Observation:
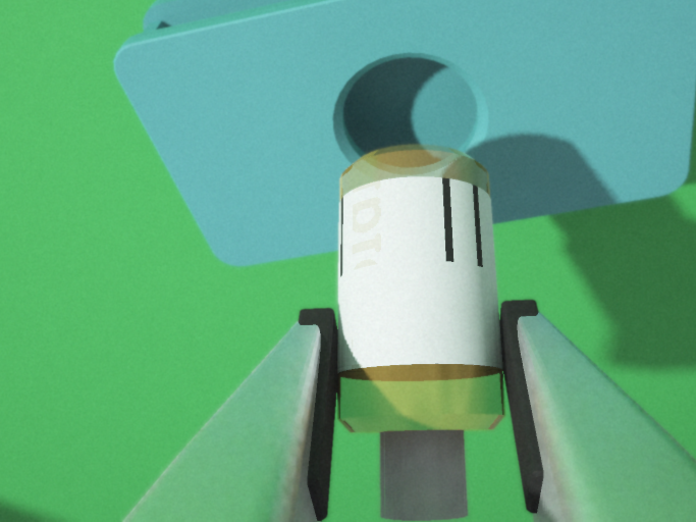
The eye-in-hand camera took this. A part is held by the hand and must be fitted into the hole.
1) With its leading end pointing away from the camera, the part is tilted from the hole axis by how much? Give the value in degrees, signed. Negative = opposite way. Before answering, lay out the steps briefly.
If it were straight, the part would be seen about 36° from end-on
It's seen about 67° from end-on
Its back end leans 67 - 36 = 31° away from the camera, so its leading end points toward the camera
Answer: -31

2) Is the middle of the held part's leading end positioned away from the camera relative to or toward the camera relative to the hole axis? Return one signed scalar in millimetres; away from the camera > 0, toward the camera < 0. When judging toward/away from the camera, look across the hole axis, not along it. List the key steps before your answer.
Leading end at (414, 171), hole at (410, 124)
Gap along the axis ≈ 21.3 mm
Pushed straight in, it lands at (411, 110)
Its miss has a component of 14.4 px toward the camera
Scale that way ≈ 4.2 px/mm
Offset = 14.4 / 4.2 = 3.4 mm
Answer: -3.4
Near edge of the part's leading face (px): (412, 144)
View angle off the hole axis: 32°
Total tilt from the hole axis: 31°
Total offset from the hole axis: 3.4 mm
